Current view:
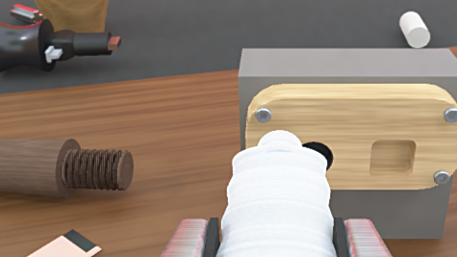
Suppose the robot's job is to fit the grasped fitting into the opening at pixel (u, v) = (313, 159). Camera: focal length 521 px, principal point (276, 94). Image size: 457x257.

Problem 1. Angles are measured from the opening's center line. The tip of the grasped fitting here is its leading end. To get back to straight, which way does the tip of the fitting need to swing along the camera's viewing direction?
Toward the camera

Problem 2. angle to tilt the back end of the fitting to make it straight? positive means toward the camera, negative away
-1.7°

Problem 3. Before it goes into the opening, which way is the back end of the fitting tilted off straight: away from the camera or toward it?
The back end is tilted 1.7° toward the camera.

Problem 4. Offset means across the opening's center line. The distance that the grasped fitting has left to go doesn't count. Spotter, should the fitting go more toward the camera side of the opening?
No

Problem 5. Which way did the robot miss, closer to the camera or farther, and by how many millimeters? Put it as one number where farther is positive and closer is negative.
-20.5 mm

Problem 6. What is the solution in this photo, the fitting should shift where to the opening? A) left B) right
B

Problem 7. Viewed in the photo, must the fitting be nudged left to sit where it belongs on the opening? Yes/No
No
